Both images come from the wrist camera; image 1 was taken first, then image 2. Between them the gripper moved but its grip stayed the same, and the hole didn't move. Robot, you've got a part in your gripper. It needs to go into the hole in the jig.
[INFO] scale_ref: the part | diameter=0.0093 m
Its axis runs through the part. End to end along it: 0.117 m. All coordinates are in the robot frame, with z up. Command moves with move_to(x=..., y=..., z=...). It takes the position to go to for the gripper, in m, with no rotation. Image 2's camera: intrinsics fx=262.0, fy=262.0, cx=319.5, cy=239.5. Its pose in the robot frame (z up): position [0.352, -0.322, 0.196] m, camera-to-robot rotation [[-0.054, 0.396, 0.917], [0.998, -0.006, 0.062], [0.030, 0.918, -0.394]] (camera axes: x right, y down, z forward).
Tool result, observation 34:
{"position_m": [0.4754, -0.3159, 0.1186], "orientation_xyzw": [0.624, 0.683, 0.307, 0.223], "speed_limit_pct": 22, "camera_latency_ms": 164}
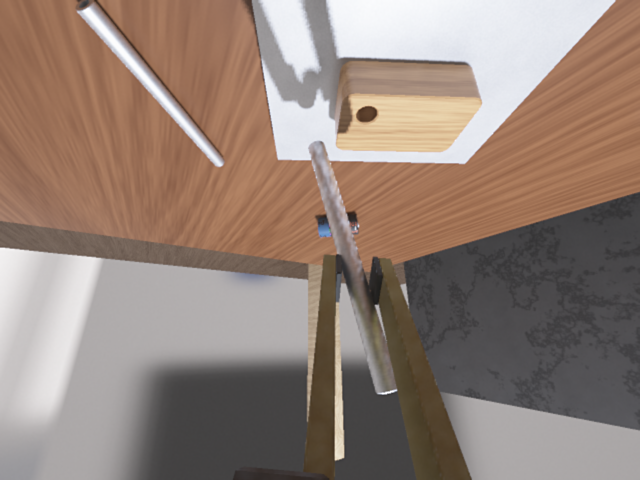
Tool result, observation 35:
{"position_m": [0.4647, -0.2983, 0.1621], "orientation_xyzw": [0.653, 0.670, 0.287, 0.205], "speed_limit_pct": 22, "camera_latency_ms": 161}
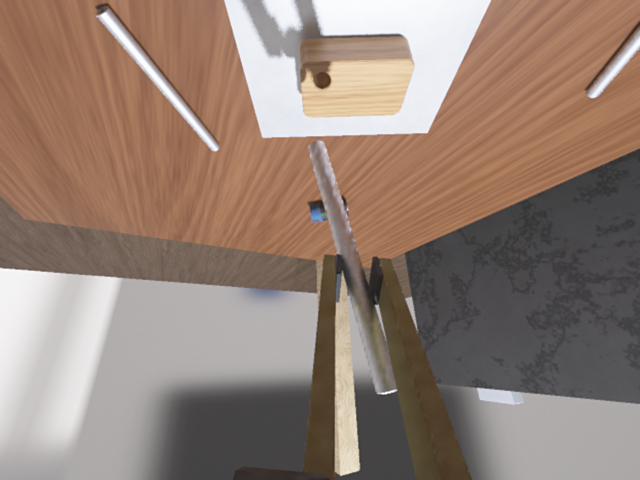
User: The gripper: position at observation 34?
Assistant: [0.4754, -0.3159, 0.1186]
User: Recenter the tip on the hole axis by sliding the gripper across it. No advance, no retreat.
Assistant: move_to(x=0.4640, y=-0.2935, z=0.1621)
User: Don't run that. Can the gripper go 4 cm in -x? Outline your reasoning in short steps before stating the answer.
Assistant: Now at [0.4647, -0.2983, 0.1621]
Move by [-0.0400, 0.0000, 0.0000]
x: 0.4647 - 0.0400 = 0.4247
y: -0.2983 + 0.0000 = -0.2983
z: 0.1621 + 0.0000 = 0.1621
So: move_to(x=0.4247, y=-0.2983, z=0.1621)
